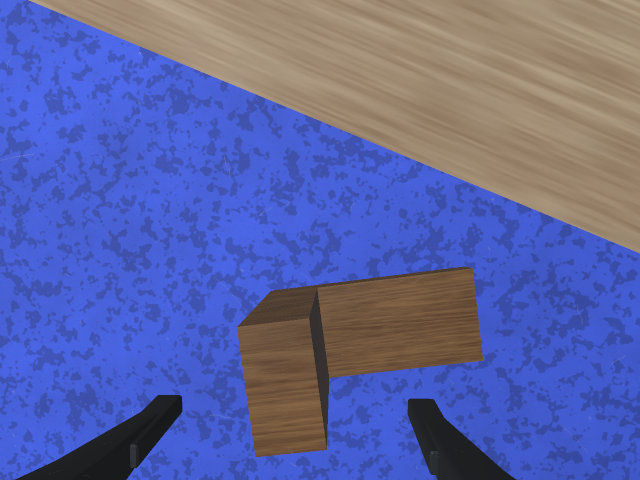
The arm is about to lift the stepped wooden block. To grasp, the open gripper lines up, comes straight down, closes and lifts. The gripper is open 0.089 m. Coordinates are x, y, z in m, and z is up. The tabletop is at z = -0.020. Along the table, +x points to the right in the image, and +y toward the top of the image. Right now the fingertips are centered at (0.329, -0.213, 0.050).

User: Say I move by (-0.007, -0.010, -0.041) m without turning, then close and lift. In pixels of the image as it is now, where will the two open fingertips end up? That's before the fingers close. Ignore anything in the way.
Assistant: (204, 382) and (377, 384)

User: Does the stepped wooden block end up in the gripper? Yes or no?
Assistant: Yes
